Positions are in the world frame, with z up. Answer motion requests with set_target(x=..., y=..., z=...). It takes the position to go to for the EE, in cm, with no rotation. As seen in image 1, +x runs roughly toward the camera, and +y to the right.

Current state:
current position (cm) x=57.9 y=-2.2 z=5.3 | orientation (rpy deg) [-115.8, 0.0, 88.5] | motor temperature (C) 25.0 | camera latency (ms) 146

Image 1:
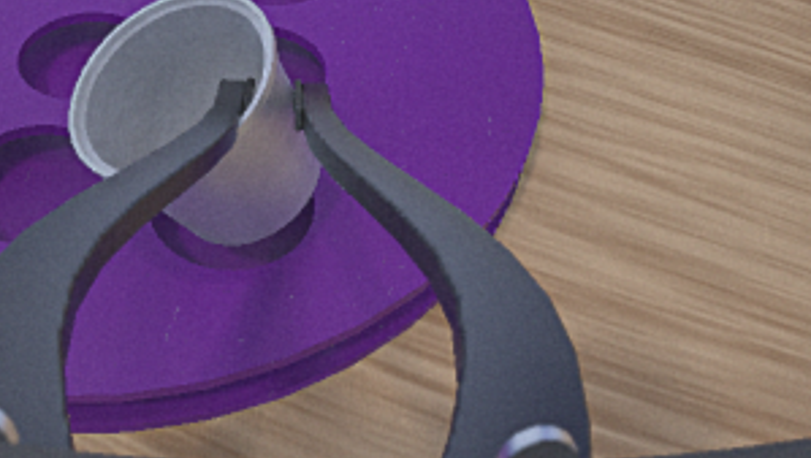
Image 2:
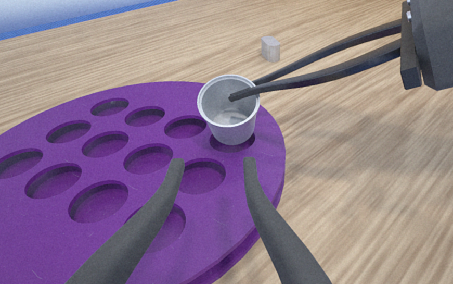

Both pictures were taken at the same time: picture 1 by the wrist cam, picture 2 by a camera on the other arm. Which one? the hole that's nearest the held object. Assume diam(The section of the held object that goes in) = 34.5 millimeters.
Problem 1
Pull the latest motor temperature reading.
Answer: 25.0 C
